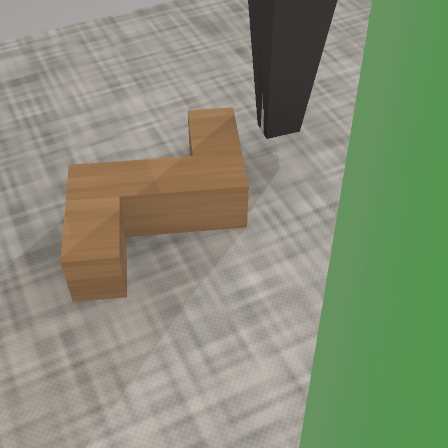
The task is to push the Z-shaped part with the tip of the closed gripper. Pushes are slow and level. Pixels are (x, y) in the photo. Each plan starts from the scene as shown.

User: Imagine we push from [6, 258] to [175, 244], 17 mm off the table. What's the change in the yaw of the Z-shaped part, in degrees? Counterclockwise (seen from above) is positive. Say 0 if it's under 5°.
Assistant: 36

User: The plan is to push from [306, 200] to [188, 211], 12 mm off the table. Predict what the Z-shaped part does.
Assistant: It slides, and turns clockwise by about 10° (seen from above).

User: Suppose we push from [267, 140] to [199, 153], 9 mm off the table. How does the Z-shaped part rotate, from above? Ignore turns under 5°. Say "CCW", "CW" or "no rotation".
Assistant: CCW

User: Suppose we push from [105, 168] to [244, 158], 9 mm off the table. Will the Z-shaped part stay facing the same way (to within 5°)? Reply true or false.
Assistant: false

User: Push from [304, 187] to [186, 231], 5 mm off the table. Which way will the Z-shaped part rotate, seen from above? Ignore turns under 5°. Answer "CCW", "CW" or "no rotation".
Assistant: CW

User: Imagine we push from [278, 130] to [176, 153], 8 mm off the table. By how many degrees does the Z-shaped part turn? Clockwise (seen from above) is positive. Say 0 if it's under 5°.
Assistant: -23

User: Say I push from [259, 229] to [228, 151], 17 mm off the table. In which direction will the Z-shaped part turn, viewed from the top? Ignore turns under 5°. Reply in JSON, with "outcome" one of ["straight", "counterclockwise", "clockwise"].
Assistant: {"outcome": "counterclockwise"}

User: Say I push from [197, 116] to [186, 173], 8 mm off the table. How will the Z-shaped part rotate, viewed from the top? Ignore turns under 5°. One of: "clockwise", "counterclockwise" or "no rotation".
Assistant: clockwise

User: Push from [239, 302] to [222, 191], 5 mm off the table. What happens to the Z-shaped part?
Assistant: It slides, and turns counterclockwise by about 30° (seen from above).

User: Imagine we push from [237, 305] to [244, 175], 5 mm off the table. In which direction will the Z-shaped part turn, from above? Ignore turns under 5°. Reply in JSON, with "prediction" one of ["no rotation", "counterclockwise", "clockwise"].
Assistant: {"prediction": "counterclockwise"}
